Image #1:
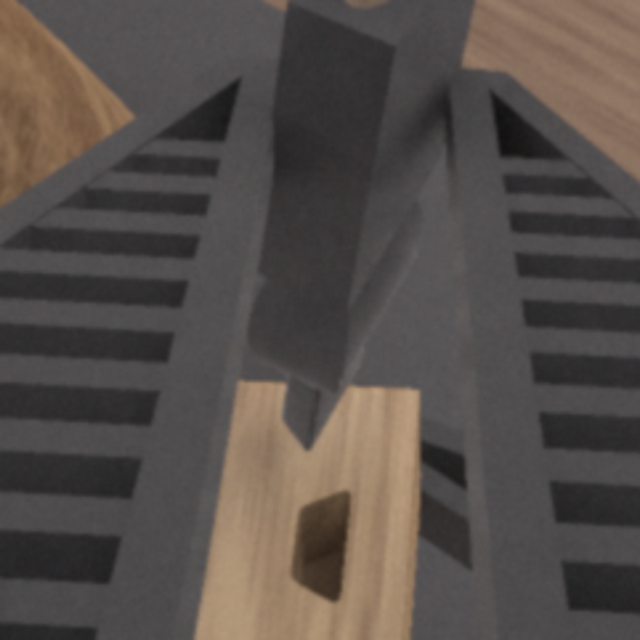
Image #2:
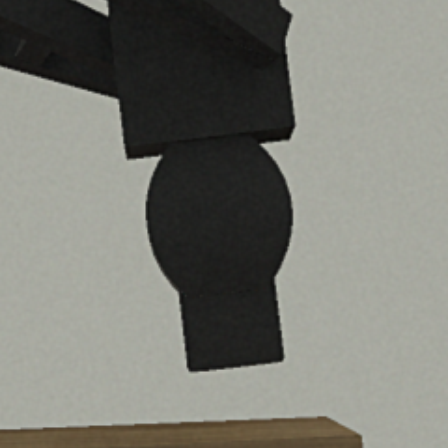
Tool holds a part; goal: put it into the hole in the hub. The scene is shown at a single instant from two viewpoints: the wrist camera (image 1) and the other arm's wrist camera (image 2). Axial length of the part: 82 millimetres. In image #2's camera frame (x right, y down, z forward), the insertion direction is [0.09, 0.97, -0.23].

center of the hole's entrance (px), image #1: (320, 543)
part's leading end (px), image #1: (316, 400)
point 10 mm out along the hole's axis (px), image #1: (315, 462)
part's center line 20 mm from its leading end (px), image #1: (343, 244)
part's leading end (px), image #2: (235, 367)
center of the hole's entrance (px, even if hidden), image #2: (161, 430)
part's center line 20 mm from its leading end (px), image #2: (213, 179)
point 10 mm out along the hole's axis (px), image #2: (152, 334)
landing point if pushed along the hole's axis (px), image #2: (242, 428)
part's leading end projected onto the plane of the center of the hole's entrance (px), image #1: (319, 451)
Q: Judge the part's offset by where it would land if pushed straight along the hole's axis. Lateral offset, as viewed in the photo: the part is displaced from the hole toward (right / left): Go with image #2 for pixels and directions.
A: Right
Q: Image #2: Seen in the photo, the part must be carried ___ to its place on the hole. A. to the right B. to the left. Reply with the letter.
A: B
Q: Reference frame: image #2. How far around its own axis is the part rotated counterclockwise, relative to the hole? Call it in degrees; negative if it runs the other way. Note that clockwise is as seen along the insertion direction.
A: -20
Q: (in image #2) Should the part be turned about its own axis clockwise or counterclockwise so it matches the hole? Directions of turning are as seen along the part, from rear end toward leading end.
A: counterclockwise
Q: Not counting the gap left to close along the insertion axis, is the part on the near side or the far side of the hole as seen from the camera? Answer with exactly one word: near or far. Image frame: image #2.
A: far
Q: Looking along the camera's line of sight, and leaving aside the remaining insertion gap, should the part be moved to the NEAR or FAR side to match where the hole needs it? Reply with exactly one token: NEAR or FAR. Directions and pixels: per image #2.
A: NEAR
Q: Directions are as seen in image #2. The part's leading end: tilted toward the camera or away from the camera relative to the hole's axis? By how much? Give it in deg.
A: 10 deg away
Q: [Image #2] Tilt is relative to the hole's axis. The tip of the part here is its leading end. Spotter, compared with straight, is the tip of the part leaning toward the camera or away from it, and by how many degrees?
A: Away from the camera, 10°
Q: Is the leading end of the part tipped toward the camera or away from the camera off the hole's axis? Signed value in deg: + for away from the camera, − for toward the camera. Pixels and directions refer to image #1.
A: 6
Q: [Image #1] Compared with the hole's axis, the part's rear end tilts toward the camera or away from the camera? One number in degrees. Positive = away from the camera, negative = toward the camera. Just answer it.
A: -6
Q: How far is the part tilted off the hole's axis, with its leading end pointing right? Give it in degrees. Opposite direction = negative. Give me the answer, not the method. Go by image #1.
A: -8
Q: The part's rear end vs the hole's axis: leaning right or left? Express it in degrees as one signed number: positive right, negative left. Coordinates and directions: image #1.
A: 8
